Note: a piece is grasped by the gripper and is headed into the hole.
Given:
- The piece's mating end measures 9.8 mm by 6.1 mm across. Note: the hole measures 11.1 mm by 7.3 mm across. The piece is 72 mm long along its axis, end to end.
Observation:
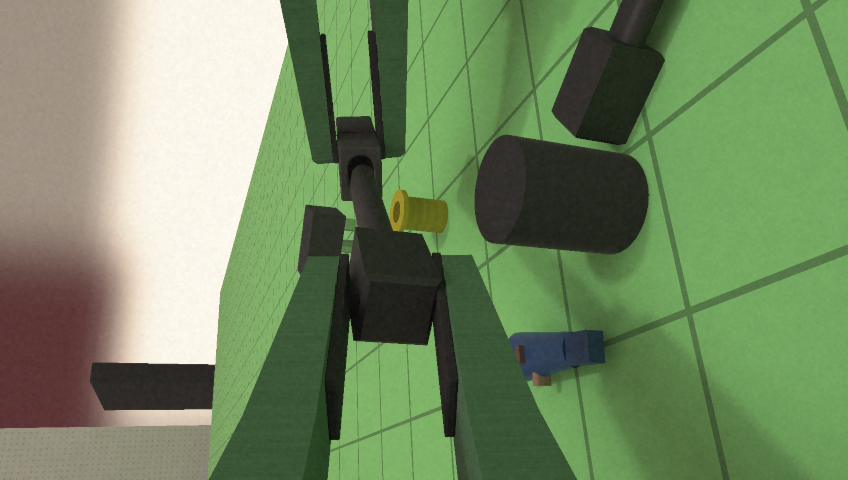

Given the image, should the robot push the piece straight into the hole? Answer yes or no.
No. Turn the piece 10 degrees counterclockwise, as seen from its rear end. Then push it straight in.
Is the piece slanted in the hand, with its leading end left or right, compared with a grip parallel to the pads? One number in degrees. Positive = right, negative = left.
-7
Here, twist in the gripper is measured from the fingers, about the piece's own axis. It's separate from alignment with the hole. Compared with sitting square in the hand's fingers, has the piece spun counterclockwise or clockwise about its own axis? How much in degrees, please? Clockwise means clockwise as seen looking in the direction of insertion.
10 degrees clockwise
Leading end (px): (361, 181)
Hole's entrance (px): (361, 174)
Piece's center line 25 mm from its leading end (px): (370, 214)
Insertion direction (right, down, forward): [-0.15, -0.39, 0.91]
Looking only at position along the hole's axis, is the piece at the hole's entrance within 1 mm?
No
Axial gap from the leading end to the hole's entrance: 5.0 mm
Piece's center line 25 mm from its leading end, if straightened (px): (367, 212)
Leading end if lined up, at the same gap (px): (362, 180)
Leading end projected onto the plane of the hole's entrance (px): (360, 175)
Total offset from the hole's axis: 0.4 mm
